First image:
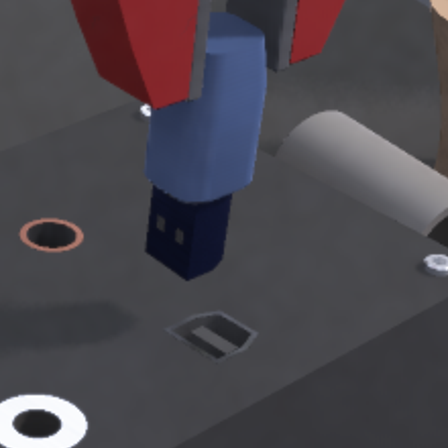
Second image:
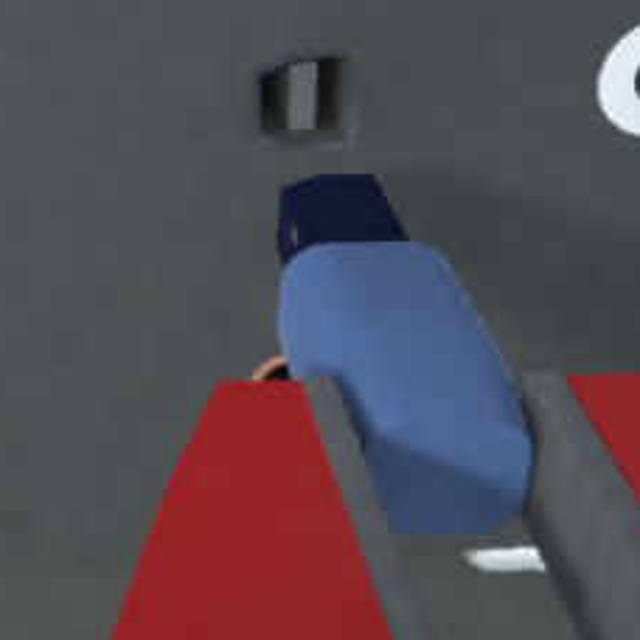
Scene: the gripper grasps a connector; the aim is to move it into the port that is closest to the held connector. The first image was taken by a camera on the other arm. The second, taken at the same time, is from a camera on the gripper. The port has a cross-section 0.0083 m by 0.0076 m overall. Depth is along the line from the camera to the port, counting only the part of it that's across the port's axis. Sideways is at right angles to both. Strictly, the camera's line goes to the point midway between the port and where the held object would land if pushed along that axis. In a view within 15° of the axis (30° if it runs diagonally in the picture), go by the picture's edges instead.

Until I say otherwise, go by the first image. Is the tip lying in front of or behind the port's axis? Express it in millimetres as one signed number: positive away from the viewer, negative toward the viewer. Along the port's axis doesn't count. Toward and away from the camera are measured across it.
+4.2
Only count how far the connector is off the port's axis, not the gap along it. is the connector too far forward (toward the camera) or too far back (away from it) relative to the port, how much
too far back, 4.2 mm
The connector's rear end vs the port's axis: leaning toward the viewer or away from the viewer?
Toward
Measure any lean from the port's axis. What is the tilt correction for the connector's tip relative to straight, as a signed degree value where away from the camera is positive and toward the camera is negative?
-2°
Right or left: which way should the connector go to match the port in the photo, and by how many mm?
Right, 4.5 mm
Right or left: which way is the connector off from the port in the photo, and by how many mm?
Left, 4.5 mm
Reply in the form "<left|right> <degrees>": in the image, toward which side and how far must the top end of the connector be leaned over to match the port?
left 2
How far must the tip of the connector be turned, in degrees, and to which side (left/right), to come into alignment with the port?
2 degrees, right
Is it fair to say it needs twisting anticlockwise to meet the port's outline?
Yes
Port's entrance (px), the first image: (214, 334)
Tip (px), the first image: (186, 259)
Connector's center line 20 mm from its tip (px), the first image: (205, 121)
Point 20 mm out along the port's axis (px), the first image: (229, 198)
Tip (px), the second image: (322, 215)
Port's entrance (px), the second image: (304, 101)
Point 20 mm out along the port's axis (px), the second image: (366, 233)
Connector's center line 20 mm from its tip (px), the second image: (390, 363)
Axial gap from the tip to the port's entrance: 8.2 mm
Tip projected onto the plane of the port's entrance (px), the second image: (300, 163)
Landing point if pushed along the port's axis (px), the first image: (181, 313)
